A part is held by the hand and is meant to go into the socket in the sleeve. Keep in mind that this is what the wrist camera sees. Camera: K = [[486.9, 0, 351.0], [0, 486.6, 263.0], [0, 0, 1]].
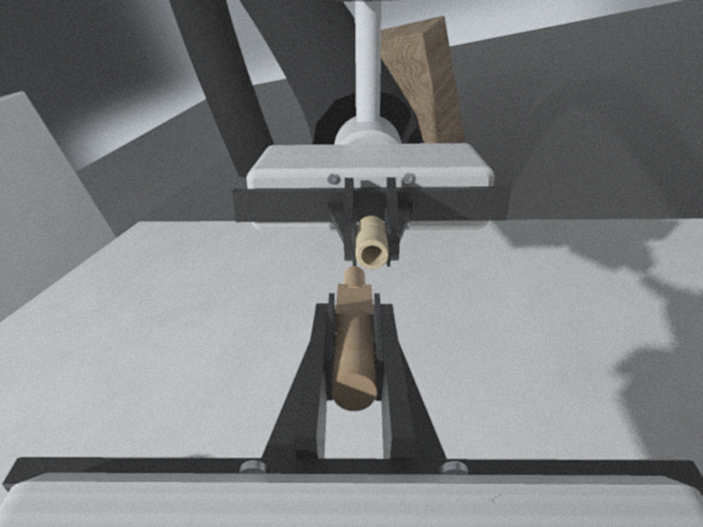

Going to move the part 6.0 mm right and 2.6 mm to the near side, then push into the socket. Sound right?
No. Swing the part's tail end 5° to the far side, pivoting on its tip. Then make that move, and guide it straight in.
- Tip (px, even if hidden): (354, 274)
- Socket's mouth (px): (372, 255)
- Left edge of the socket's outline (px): (360, 255)
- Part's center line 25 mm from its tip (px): (354, 308)
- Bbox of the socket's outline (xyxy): [361, 245, 383, 265]
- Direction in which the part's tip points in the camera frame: [0.01, -0.37, 0.93]
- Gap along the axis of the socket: 9.4 mm
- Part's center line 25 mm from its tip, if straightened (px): (353, 315)
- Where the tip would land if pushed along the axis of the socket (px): (354, 262)
